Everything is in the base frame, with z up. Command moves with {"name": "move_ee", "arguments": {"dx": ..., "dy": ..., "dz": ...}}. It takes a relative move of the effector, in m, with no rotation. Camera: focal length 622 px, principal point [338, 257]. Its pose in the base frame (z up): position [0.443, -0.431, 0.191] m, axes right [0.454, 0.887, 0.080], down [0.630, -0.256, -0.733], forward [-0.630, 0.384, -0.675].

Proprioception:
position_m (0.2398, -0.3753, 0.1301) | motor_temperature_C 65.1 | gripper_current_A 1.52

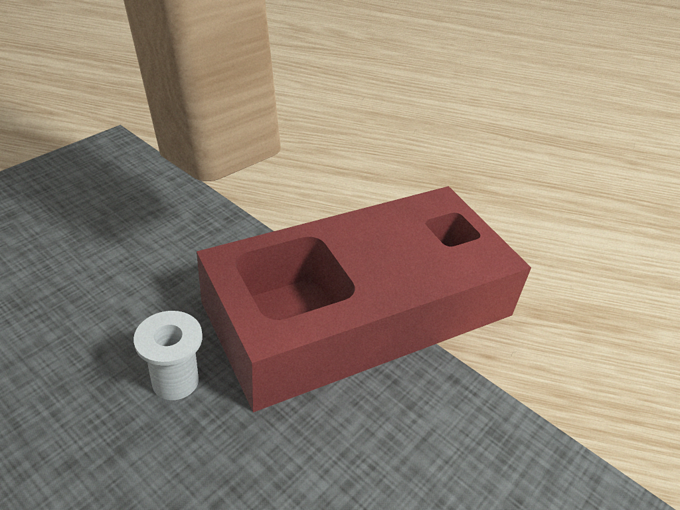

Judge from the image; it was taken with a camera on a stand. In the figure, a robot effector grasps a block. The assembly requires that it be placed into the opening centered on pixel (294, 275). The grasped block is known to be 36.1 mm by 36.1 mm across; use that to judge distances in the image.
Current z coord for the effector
0.1301 m
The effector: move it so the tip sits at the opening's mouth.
{"name": "move_ee", "arguments": {"dx": 0.0431, "dy": 0.0122, "dz": -0.0305}}
